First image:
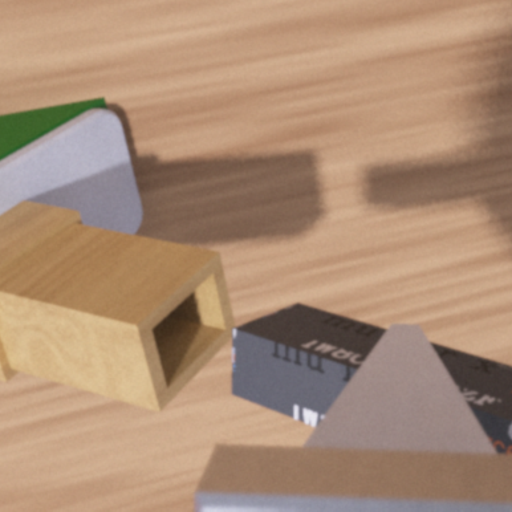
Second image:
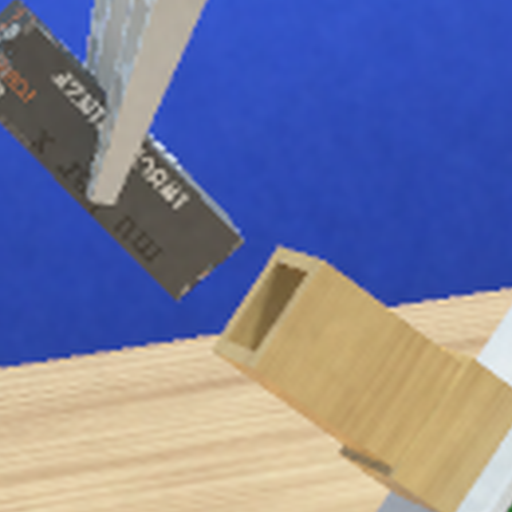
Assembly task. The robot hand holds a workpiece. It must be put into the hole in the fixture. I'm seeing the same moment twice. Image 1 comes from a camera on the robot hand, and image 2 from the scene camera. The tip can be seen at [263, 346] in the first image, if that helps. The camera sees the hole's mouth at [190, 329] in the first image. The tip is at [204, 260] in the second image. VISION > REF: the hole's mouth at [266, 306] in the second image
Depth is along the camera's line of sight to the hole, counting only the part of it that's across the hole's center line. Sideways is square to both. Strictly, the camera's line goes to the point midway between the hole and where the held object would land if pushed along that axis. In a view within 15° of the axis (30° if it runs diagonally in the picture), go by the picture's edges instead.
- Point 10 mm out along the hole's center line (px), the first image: [231, 339]
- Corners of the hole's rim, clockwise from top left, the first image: [151, 329], [213, 273], [225, 329], [167, 388]
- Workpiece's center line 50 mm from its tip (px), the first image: [487, 421]
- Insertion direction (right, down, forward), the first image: [-0.91, -0.11, 0.40]
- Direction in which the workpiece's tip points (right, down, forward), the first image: [-0.84, -0.13, 0.53]
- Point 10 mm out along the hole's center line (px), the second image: [230, 280]
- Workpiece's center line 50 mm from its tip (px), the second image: [43, 95]
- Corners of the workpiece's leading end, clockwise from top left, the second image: [166, 276], [228, 221], [242, 244], [179, 300]
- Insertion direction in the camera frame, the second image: [0.77, 0.49, 0.40]
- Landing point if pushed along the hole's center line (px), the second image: [267, 306]
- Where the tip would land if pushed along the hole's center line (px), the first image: [190, 328]
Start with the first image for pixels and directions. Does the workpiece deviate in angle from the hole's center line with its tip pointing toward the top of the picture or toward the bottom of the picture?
Up
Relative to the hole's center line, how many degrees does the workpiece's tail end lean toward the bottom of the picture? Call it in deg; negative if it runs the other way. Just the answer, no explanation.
4
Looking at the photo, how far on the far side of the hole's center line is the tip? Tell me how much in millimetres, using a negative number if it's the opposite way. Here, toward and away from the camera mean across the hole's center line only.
-0.2
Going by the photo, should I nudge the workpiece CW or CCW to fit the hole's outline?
Nudge it 18° CCW.
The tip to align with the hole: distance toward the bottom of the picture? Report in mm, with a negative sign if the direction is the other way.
0.2
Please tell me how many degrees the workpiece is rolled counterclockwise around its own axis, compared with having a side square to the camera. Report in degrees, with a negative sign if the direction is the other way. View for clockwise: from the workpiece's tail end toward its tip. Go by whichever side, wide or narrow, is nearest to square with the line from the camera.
29
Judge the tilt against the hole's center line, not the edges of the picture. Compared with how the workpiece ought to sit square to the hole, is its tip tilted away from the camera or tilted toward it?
Away from the camera
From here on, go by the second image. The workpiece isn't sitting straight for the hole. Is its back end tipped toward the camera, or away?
Toward
